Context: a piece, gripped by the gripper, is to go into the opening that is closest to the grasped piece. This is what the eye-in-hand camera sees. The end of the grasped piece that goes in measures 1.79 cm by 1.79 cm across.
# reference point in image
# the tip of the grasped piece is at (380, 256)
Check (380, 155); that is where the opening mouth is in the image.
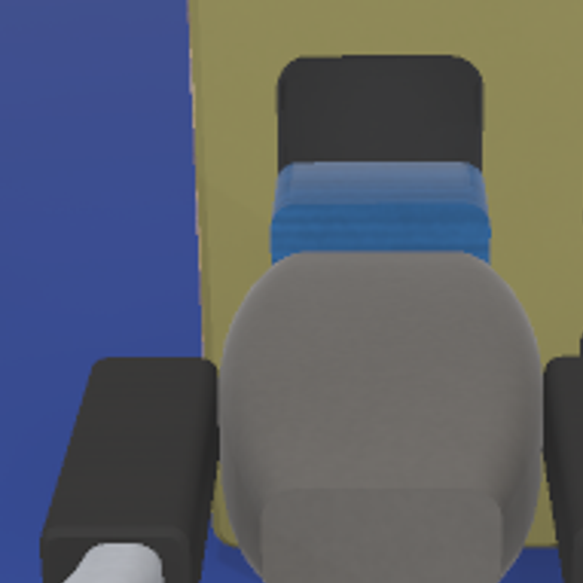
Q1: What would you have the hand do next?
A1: It's lined up and straight, so guide it straight in.
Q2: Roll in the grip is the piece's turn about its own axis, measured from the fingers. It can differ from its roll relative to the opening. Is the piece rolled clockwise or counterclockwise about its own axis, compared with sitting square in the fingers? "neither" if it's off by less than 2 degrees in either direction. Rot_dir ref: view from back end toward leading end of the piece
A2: neither
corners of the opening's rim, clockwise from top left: (280, 60), (479, 59), (476, 247), (284, 247)
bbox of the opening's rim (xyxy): [280, 59, 479, 247]
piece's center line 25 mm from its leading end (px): (381, 374)
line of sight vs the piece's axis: 21 degrees
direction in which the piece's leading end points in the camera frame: [-0.01, -0.43, 0.90]
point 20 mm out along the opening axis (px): (380, 225)
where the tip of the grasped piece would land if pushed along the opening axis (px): (380, 155)
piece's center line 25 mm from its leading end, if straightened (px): (381, 374)
